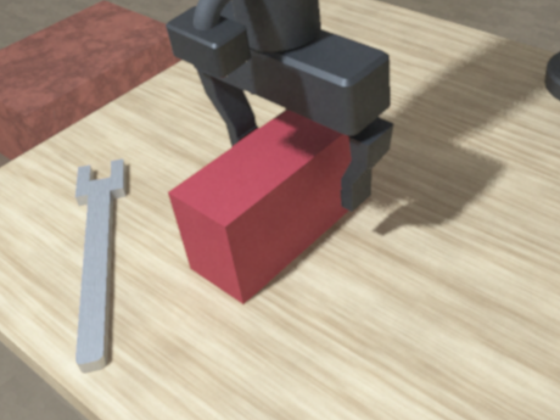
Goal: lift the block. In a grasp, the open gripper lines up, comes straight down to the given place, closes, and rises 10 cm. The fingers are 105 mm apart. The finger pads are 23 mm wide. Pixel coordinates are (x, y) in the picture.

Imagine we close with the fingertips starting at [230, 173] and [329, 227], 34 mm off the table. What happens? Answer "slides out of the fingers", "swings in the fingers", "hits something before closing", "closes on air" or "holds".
holds
